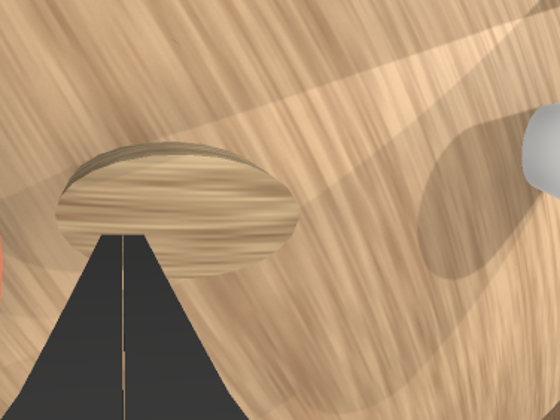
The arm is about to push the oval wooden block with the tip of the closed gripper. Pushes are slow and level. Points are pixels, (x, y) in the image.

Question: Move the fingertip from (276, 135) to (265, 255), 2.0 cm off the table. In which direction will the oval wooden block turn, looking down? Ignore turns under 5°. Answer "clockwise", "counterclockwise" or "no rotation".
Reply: clockwise
